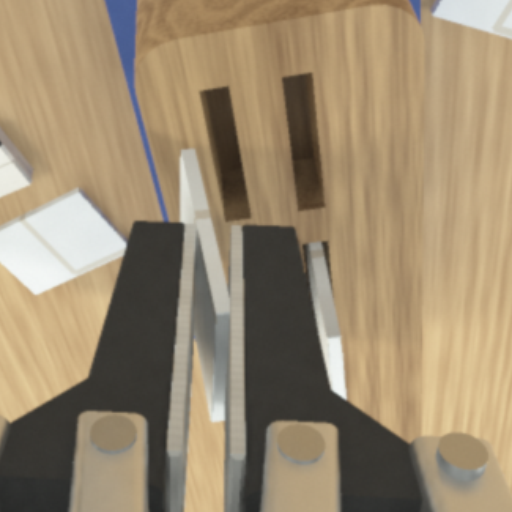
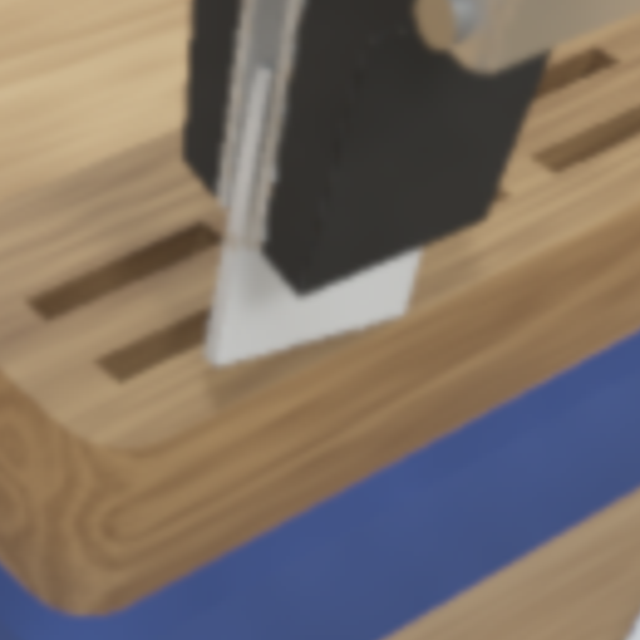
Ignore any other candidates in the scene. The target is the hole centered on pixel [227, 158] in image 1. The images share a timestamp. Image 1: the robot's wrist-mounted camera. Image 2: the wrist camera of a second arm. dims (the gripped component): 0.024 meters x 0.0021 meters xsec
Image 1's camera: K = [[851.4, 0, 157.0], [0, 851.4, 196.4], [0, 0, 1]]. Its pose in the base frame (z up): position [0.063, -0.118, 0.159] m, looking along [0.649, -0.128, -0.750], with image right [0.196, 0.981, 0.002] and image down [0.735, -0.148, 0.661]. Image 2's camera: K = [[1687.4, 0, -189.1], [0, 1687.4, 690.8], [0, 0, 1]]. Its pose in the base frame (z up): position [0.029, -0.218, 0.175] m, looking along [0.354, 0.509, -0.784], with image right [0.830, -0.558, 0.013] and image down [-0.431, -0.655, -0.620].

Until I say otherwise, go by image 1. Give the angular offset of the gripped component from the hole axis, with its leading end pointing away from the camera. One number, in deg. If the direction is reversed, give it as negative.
-1.9
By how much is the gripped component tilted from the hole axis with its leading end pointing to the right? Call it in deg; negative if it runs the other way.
-6.4
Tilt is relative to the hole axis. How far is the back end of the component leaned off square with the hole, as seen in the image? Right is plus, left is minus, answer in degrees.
6.4°
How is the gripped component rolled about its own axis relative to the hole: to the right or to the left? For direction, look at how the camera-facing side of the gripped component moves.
Right
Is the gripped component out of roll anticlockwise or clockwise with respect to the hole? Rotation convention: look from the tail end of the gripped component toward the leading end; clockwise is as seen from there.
Clockwise
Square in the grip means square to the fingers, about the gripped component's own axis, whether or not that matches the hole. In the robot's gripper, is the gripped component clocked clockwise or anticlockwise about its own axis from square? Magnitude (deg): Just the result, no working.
Clockwise, 0.2°
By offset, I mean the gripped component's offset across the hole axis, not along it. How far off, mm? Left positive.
7 mm
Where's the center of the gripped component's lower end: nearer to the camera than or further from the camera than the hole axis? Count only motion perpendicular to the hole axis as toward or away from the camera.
Further
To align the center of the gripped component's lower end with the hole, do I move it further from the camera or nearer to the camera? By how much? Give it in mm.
Nearer, 9 mm
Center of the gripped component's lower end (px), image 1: [187, 206]
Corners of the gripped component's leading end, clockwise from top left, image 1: [180, 149], [194, 147], [192, 257], [180, 258]
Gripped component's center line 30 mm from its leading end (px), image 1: [218, 359]
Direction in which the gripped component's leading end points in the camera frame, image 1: [-0.12, -0.67, 0.73]
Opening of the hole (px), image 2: [199, 328]
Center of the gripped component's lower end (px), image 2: [304, 336]
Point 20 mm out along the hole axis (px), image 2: [238, 167]
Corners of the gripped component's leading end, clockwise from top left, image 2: [203, 358], [391, 306], [403, 315], [214, 368]
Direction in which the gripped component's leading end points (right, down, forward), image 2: [0.01, 0.71, 0.71]
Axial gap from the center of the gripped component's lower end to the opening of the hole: 1 mm
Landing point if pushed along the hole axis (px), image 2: [303, 340]
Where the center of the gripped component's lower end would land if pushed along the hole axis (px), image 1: [186, 204]
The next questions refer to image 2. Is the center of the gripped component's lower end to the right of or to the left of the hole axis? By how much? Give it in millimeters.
Right, 11 mm
